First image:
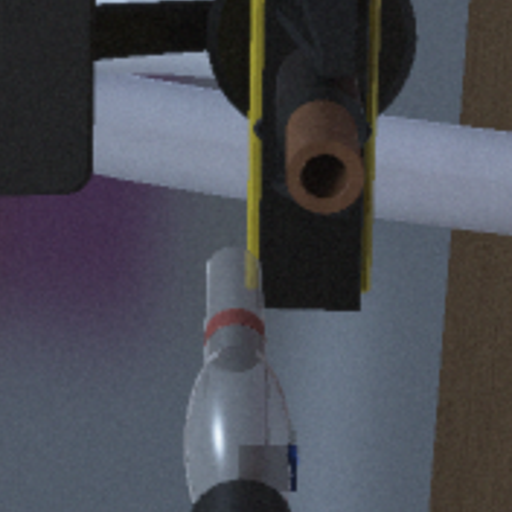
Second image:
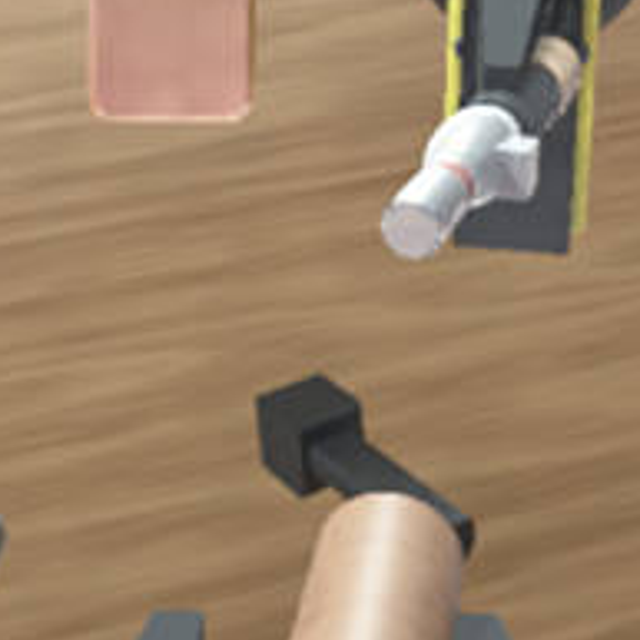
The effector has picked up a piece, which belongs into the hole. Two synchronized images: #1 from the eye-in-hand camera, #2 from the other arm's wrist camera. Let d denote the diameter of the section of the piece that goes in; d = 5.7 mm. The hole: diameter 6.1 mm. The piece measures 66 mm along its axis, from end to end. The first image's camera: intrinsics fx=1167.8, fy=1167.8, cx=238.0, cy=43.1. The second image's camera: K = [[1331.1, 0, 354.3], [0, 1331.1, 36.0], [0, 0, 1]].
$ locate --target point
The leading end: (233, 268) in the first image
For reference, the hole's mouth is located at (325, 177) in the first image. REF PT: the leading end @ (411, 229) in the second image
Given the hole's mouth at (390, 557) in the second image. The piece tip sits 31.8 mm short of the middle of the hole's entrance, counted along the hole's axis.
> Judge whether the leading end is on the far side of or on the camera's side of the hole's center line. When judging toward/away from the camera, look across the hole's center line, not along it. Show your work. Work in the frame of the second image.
The second image: leading end at (411, 229), hole at (390, 557)
The first image: leading end at (233, 268), hole at (325, 177)
Let g be the gap along the axis, d the offset away from the second image's camera, and s the offset to the right in the second image
s ≈ -4.2 mm
In the second image it looks 27.4 mm out along the axis: 0.61 g - 0.79 d - 0.03 s = 27.4
In the first image it looks -10.3 mm across the axis (right is positive): 1.0 d + 0.06 s = -10.3
Solving: g = 31.7 mm, d = -10.0 mm
Answer: Camera's side
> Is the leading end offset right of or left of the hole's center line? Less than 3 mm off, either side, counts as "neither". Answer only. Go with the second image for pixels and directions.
Left
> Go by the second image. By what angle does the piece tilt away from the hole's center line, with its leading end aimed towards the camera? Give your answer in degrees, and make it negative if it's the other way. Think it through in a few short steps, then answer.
Leading end at (411, 229)
50 mm back along its center line: (522, 99)
If it were straight, that would be at (454, 70)
The difference has a component of 10.7 px away from the camera
At about 7.59 px/mm, that's 10.7 / 7.59 = 1.4 mm
Its rear end leans asin(1.4 / 50) = 2° that way, so its leading end points towards the camera
Answer: +2
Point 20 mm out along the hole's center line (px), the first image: (331, 243)
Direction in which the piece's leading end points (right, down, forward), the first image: [-0.02, -0.43, 0.90]
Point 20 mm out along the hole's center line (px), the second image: (420, 405)
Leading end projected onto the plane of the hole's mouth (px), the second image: (358, 418)
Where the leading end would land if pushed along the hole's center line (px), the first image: (243, 158)
